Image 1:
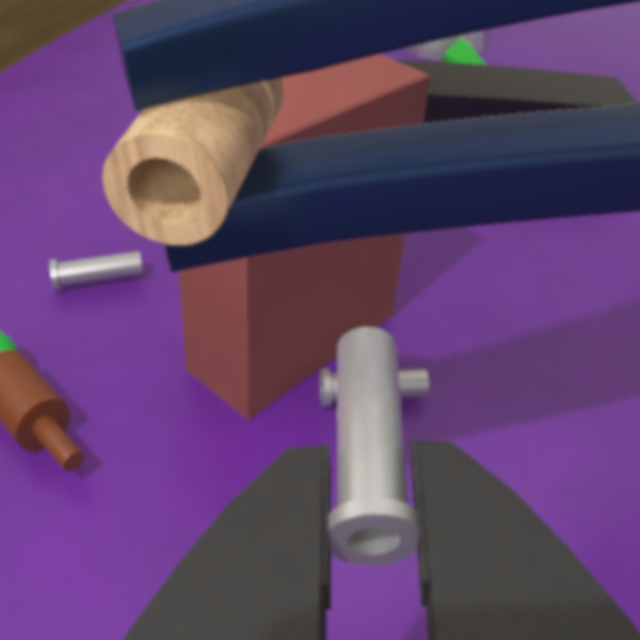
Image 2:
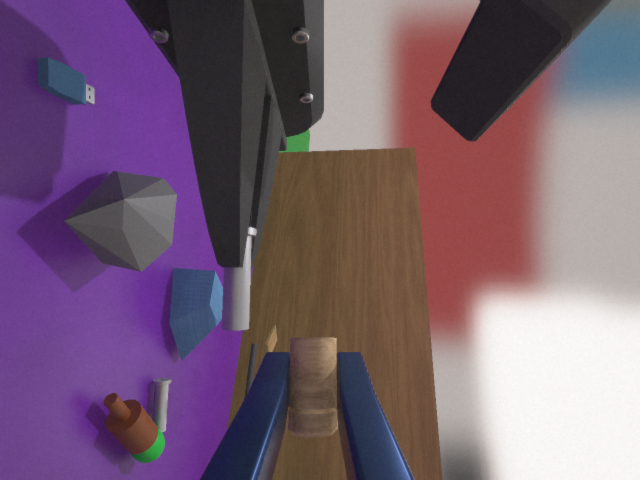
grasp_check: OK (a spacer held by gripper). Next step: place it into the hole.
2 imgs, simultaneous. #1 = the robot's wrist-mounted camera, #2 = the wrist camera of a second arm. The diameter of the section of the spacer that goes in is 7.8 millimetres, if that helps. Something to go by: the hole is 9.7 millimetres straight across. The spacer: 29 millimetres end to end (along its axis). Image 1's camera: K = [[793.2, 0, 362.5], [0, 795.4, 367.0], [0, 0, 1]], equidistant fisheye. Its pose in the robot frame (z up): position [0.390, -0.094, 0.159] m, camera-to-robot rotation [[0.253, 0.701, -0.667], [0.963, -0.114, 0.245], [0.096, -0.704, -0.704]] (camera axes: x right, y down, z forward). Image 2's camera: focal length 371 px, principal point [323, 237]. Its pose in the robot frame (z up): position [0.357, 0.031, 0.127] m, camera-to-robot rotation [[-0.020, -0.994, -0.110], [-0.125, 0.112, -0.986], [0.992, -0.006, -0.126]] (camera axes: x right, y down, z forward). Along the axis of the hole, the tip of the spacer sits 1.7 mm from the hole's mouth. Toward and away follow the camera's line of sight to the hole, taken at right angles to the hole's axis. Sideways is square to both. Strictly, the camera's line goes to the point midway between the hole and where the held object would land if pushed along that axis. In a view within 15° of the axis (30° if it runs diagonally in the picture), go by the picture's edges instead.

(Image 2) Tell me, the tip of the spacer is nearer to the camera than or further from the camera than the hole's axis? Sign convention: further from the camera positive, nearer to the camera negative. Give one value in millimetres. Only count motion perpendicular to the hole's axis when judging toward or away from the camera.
-22
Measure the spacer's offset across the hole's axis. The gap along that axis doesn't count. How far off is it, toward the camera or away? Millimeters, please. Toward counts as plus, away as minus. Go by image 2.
+22 mm
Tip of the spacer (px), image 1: [366, 349]
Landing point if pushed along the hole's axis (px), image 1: [368, 340]
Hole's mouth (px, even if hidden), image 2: [313, 338]
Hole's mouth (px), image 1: [163, 191]
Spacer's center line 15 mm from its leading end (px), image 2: [237, 276]
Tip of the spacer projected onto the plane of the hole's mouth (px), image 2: [234, 334]
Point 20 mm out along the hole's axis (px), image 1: [98, 299]
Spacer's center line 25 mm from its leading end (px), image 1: [372, 508]
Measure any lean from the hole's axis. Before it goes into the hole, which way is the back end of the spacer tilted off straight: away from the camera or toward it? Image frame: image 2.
The back end is tilted 10° toward the camera.
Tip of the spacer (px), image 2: [235, 328]
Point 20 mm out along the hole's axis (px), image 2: [313, 281]
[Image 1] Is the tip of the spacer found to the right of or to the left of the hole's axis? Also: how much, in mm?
Right, 31 mm
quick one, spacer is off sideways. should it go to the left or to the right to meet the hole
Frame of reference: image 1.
to the left
